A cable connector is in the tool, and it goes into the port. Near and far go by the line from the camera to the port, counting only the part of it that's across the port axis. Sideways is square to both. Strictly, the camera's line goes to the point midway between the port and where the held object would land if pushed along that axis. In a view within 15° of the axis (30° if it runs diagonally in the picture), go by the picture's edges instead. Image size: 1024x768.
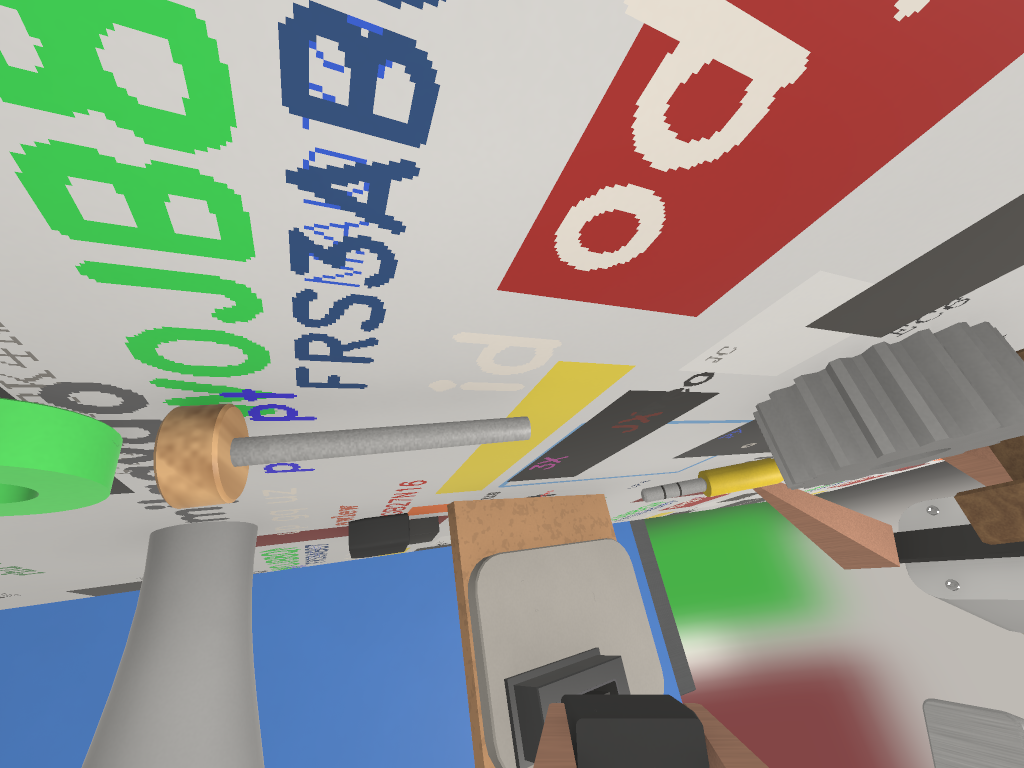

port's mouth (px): (590, 705)
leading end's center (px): (609, 707)
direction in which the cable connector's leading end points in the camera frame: [-0.01, 0.43, 0.90]
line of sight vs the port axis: 42 deg
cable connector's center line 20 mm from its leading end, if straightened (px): (662, 713)
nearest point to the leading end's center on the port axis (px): (609, 707)
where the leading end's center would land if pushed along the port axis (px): (590, 704)

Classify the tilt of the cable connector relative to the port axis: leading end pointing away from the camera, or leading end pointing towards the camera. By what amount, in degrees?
32 deg away

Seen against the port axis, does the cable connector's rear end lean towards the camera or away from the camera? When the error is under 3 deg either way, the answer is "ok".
towards

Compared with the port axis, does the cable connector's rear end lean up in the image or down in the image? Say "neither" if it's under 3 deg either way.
down

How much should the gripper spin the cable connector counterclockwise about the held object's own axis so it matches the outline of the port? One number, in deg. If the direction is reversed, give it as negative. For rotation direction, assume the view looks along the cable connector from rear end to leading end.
+10

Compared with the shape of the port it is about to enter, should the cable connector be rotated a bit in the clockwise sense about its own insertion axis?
No

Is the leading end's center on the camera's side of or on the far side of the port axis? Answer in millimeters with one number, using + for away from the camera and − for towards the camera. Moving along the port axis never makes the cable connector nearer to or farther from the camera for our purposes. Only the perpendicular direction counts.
0
